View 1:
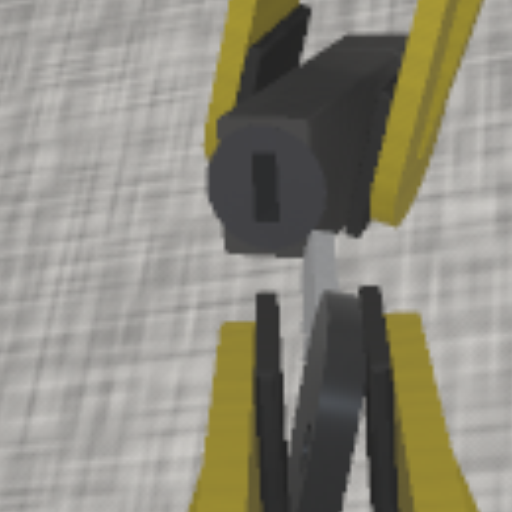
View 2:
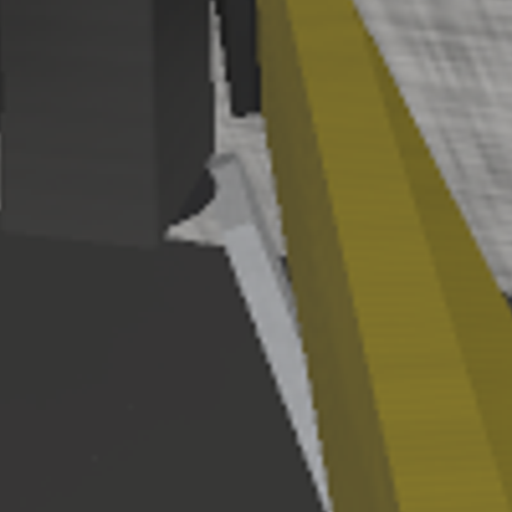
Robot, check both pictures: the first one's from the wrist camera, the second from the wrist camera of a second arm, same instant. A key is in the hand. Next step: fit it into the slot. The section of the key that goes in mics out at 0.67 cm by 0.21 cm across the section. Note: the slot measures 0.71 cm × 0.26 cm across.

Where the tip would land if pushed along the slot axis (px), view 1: (317, 252)
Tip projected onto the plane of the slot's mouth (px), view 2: (219, 151)
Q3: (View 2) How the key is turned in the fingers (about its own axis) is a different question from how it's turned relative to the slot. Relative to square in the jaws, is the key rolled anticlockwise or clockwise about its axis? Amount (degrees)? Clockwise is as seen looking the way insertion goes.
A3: Clockwise, 14°
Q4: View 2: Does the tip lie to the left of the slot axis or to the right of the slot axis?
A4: Right
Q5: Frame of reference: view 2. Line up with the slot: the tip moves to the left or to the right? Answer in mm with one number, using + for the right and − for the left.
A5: -6.6
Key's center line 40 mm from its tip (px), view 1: (324, 424)
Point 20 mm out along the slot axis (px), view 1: (186, 250)
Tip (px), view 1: (315, 253)
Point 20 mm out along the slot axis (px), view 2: (119, 506)
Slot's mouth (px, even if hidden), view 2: (111, 187)
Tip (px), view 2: (219, 160)
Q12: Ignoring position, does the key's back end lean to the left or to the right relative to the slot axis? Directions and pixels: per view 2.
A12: Right
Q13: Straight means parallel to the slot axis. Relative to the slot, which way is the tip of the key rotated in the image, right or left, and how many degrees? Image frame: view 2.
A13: Left, 20 degrees
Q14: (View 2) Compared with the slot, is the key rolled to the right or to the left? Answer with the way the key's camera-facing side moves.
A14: Right
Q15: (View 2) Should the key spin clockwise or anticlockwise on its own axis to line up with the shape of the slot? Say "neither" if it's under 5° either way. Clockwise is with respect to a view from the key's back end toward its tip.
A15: Anticlockwise
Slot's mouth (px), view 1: (265, 187)
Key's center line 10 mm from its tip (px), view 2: (277, 312)
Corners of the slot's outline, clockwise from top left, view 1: (251, 151), (276, 152), (279, 223), (255, 221)
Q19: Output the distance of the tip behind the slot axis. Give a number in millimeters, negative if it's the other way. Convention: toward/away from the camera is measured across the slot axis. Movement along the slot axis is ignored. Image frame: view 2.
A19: 4.7
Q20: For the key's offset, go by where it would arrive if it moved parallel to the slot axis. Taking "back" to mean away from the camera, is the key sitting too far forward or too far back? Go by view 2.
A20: too far back
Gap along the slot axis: 0.6 mm
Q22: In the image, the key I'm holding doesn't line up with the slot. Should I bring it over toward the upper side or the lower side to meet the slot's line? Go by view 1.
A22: upper
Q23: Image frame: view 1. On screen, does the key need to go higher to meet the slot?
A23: Yes
